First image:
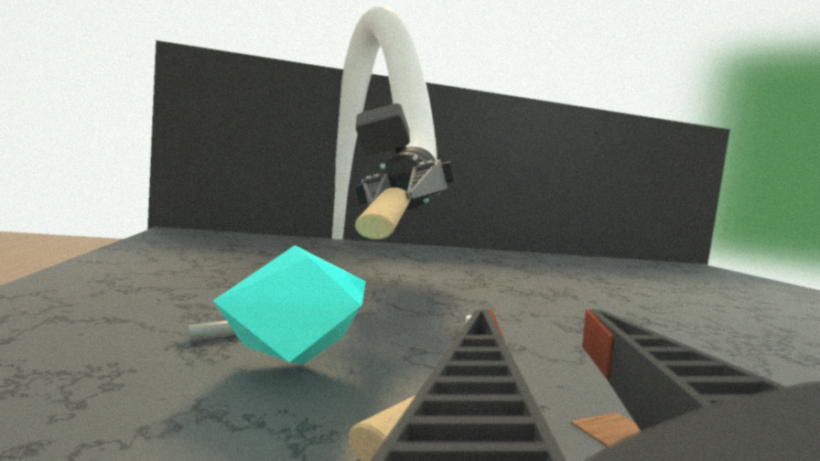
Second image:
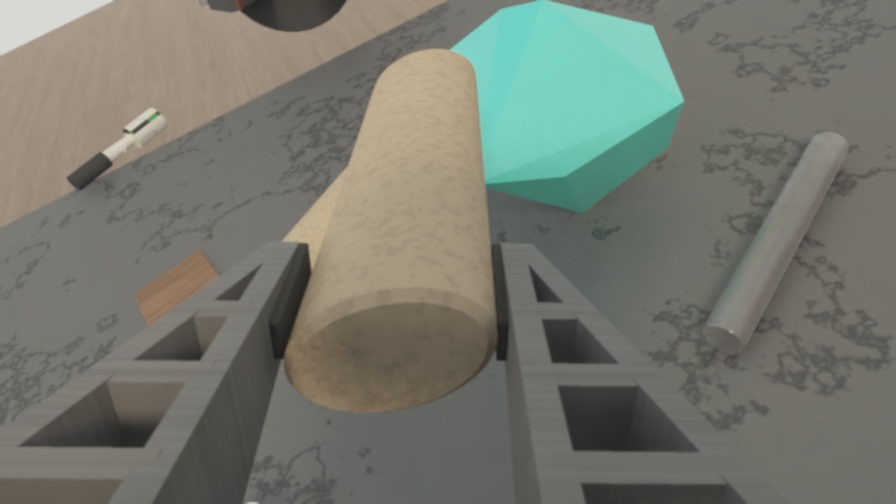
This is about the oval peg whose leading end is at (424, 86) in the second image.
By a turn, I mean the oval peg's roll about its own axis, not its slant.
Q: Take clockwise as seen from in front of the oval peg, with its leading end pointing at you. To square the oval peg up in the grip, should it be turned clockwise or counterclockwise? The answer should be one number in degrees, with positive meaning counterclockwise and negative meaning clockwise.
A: 20.2
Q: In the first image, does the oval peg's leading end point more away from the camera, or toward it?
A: Toward
